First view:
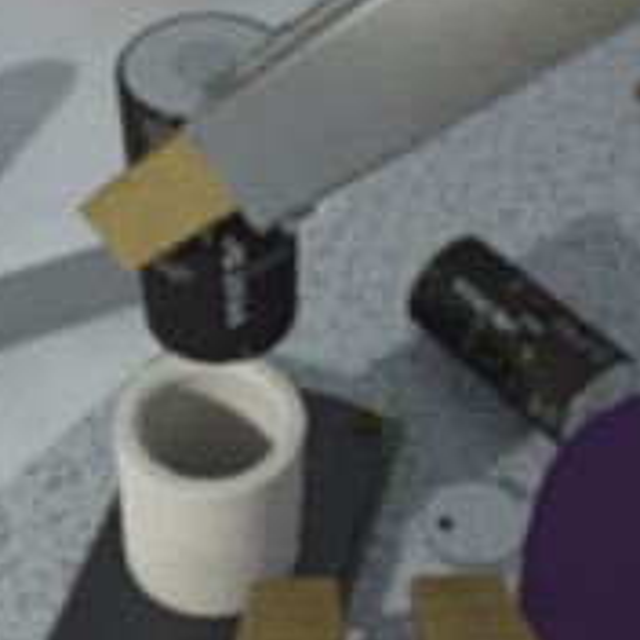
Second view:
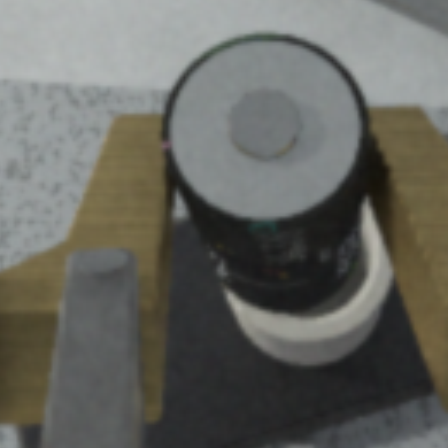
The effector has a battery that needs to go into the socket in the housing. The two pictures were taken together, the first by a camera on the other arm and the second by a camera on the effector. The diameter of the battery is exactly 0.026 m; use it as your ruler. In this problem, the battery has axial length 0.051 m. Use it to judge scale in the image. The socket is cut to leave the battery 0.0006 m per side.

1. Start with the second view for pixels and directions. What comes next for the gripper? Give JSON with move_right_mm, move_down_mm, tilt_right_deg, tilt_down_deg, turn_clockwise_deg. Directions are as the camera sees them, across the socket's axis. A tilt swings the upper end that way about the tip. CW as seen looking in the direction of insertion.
{"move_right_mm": 3.7, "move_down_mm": -5.4, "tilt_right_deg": 1, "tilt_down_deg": 2, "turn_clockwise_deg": 0}
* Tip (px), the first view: (221, 309)
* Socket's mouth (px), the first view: (210, 418)
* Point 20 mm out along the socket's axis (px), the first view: (209, 347)
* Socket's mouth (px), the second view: (304, 247)
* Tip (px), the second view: (282, 233)
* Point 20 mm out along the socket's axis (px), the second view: (304, 223)
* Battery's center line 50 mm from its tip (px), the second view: (264, 125)
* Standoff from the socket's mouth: 36 mm
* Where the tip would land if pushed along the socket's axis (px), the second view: (287, 275)
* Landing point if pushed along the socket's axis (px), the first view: (222, 443)
